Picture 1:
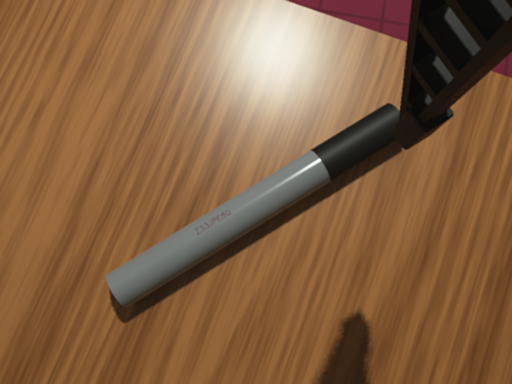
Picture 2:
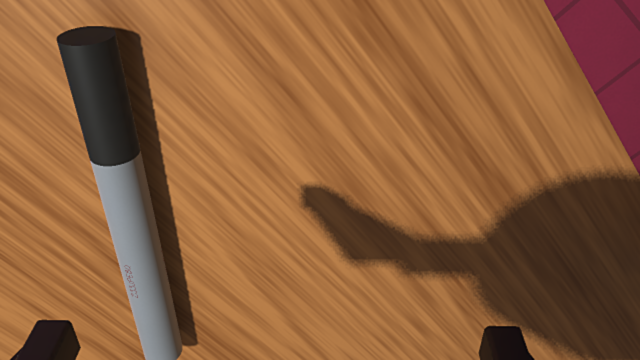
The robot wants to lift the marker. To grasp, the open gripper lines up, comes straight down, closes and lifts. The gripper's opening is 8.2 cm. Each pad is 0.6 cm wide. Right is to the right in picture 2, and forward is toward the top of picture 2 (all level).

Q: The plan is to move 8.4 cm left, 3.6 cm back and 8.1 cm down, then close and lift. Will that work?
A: Yes

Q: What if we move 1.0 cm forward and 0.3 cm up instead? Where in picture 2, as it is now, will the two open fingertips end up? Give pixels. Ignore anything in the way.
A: (58, 313) and (492, 318)

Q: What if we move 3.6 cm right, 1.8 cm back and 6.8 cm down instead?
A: (282, 203) and (540, 206)
